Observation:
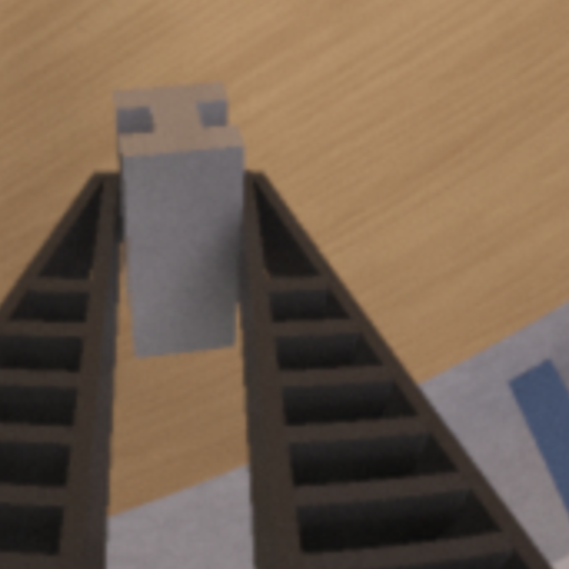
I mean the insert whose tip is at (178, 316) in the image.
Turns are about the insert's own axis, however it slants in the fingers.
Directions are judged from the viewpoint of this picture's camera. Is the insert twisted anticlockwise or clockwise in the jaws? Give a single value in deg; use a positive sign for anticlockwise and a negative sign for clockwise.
+8
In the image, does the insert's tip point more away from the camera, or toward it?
away
